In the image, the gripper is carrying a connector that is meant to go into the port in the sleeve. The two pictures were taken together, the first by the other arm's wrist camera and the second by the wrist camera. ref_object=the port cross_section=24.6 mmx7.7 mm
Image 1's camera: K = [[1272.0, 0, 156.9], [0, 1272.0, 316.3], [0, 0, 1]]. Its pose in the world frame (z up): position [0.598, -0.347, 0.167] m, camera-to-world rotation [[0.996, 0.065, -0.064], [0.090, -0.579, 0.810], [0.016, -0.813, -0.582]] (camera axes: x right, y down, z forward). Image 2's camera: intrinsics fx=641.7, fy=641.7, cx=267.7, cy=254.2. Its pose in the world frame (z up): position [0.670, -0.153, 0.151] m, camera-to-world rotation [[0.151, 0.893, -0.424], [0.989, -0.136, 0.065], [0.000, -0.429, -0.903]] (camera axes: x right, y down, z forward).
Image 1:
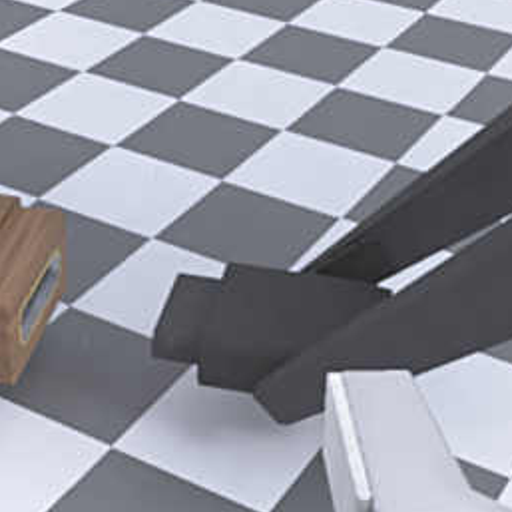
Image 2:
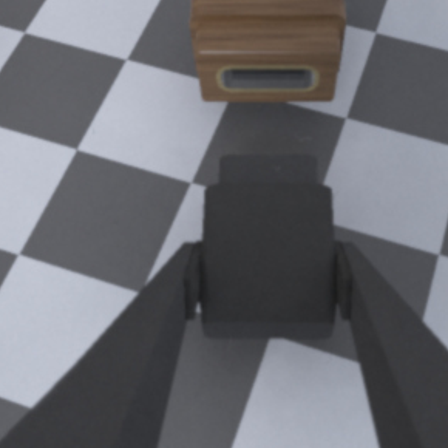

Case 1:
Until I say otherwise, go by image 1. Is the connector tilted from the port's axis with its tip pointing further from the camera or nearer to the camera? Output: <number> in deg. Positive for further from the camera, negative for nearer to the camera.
0
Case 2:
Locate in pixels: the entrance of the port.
[40, 295]
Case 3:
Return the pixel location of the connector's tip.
[165, 313]
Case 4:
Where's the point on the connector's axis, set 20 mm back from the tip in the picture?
[263, 329]
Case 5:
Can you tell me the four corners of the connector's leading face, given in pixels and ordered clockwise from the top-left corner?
[179, 267], [178, 295], [150, 362], [151, 333]
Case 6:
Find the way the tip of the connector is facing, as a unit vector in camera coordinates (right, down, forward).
[-0.97, -0.15, 0.19]
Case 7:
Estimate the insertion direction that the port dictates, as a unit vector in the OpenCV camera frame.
[-0.97, -0.15, 0.19]
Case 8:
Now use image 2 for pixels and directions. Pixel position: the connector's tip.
[268, 162]
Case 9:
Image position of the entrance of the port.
[267, 79]
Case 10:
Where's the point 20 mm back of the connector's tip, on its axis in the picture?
[268, 234]
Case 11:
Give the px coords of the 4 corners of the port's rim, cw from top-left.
[220, 68], [315, 68], [313, 88], [222, 88]
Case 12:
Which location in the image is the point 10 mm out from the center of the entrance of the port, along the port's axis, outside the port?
[267, 109]
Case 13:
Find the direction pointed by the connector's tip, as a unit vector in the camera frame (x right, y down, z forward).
[0.00, -0.90, 0.43]
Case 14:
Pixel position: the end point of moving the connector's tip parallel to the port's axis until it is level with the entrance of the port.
[268, 78]
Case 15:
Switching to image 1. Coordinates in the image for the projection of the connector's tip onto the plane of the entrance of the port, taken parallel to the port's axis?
[40, 294]
